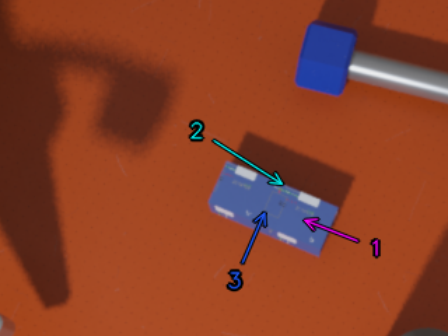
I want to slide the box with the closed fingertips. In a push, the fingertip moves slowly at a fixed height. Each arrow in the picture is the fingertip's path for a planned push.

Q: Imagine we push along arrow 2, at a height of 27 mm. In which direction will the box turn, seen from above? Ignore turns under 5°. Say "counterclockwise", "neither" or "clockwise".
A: neither
